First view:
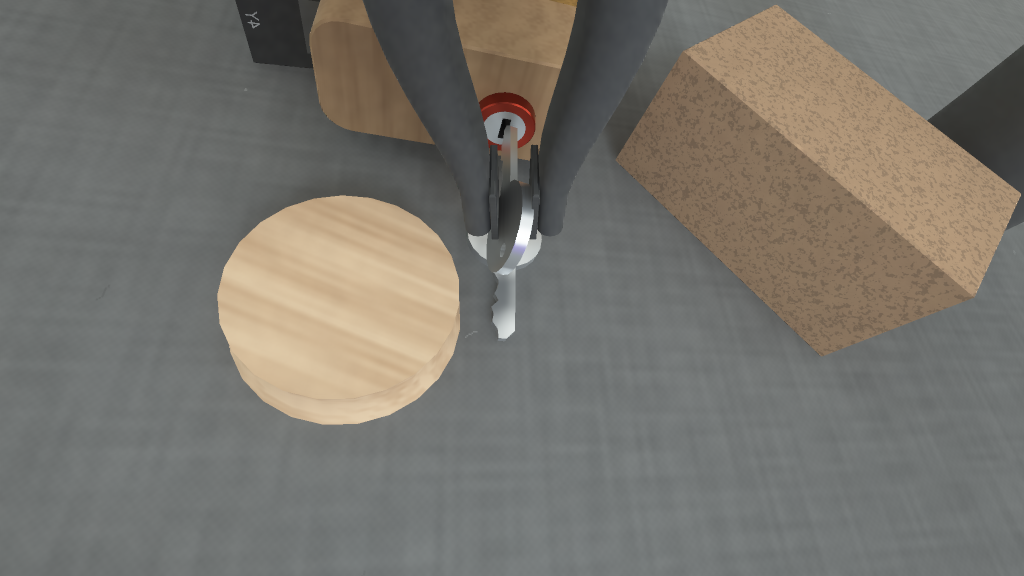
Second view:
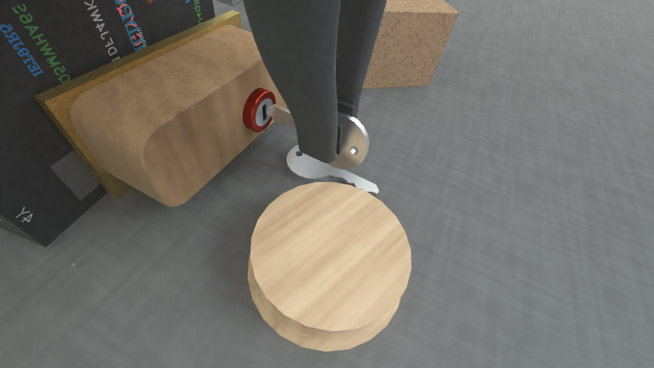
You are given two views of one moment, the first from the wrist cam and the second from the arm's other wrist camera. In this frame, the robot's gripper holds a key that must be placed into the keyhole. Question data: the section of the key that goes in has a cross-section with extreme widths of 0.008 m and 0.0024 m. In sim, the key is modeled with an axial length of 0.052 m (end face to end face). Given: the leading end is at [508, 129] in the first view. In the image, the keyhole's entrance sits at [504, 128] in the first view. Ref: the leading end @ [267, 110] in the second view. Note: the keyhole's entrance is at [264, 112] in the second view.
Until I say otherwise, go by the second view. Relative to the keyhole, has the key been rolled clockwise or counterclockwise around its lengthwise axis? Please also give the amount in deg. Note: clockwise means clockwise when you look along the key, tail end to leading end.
clockwise, 10 deg
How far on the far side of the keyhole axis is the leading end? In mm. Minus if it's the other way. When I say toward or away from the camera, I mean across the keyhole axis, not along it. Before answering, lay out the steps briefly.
The second view: leading end at [267, 110], keyhole at [264, 112]
The first view: leading end at [508, 129], keyhole at [504, 128]
Let g be the gap along the axis, d the offset away from the second view's camera, and s the offset downward in the second view
s ≈ -1.6 mm
In the second view it looks 0.9 mm out along the axis: 0.87 g + 0.49 d = 0.9
In the first view it looks 1.5 mm across the axis (right is positive): 0.56 d - 0.83 s = 1.5
Solving: g = 0.9 mm, d = 0.3 mm
Answer: 0.3
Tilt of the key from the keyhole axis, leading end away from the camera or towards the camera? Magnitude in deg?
0 deg
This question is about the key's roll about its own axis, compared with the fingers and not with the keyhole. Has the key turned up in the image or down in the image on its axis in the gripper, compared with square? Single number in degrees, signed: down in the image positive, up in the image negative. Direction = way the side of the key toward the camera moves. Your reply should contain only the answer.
-24
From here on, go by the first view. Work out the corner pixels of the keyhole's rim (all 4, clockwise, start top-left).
[502, 118], [511, 119], [505, 139], [497, 137]
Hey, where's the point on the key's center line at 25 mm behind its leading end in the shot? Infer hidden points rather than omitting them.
[508, 189]
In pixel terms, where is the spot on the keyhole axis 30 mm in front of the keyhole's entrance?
[504, 201]
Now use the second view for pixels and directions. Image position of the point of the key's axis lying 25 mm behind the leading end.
[312, 129]
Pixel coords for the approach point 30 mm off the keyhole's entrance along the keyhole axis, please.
[319, 136]
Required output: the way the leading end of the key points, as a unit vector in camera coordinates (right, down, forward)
[-0.88, -0.42, 0.22]
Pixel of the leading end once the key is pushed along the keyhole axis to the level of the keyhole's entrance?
[265, 109]
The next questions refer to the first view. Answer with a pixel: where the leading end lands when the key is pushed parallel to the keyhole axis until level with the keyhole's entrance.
[508, 127]
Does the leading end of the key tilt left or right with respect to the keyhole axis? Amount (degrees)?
0 deg
